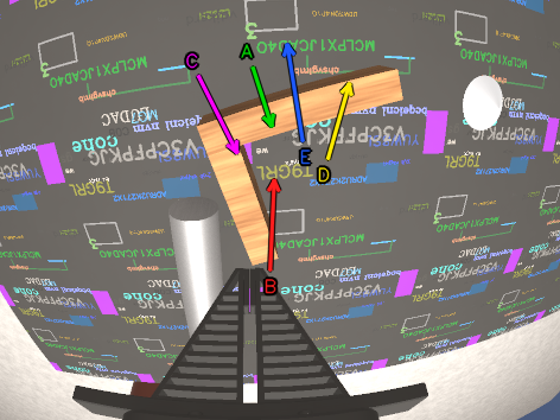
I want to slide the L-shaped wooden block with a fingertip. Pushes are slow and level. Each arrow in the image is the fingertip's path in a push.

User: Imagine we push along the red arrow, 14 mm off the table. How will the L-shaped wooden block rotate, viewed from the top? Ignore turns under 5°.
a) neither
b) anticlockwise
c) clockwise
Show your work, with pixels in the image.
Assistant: The push goes from [270, 269] to [274, 180].
In the image, it goes mostly up.
The center of mass is at [276, 146].
The push's line passes through the center of mass.
Pushing up, through the center of mass, slides it with almost no turn.
Answer: a
